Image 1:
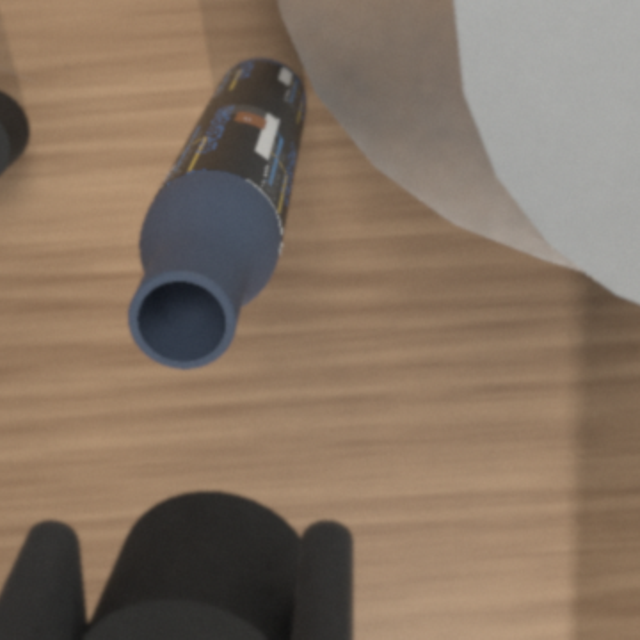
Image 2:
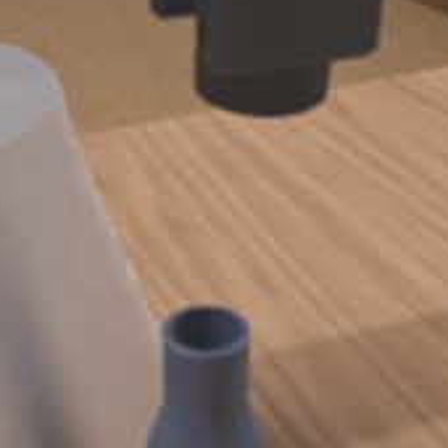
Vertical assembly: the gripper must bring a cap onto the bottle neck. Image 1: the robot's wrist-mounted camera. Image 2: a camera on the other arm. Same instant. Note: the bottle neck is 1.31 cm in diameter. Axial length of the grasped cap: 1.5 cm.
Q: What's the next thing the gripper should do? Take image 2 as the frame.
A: Tilt the cap's back end 2° left and 3° away from the camera, pivoting on its leading end. Shift the cap 7.0 mm left and 11.5 mm towards the camera. Then push it straight on.
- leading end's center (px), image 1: [217, 571]
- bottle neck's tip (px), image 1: [181, 321]
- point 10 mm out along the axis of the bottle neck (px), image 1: [167, 359]
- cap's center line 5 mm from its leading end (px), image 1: [207, 607]
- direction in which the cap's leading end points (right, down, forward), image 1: [0.07, -0.35, 0.94]
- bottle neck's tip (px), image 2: [205, 328]
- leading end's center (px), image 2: [260, 88]
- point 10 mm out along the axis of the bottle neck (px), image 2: [206, 271]
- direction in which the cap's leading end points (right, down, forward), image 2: [-0.02, 0.82, 0.57]
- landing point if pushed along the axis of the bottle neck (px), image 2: [253, 285]
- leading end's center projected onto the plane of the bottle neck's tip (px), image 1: [250, 401]

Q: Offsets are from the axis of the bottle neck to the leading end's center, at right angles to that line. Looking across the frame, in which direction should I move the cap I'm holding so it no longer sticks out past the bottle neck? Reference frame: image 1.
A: To the left.

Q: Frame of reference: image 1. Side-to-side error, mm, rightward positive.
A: 10.6 mm
